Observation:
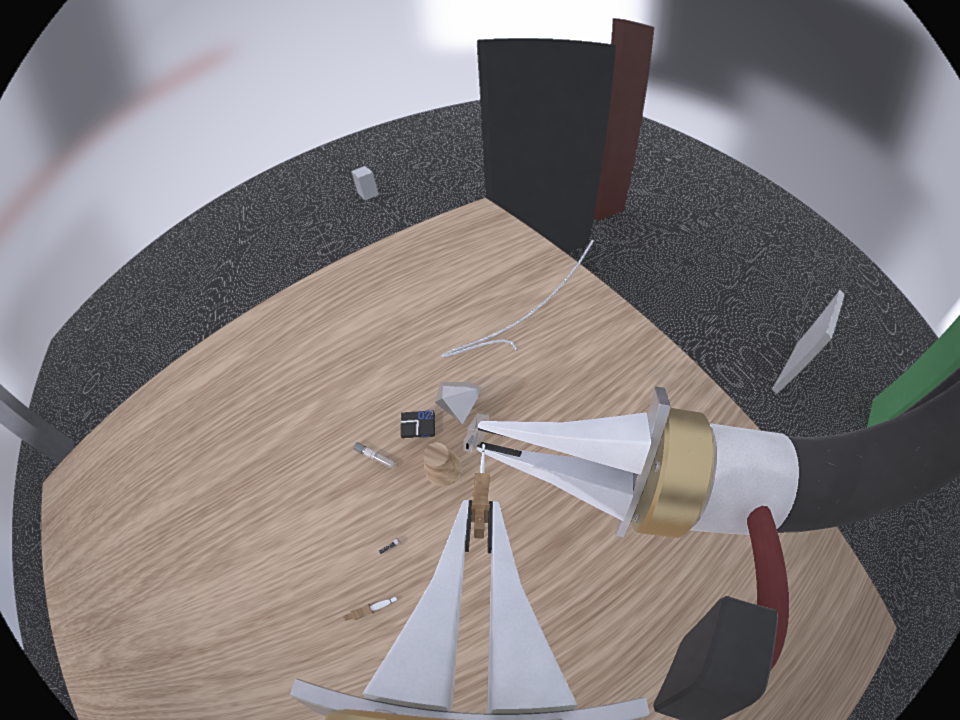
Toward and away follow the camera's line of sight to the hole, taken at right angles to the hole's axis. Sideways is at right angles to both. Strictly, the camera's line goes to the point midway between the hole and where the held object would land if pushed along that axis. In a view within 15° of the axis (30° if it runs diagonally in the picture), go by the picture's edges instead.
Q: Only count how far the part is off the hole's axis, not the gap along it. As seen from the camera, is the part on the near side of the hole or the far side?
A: near
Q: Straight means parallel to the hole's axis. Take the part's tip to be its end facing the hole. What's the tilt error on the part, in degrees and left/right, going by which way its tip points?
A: 14° left
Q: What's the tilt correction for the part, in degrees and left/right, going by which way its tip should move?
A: 14° right
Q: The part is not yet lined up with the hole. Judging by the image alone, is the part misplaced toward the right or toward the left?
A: Toward the right
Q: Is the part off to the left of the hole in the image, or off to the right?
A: It's off to the right.
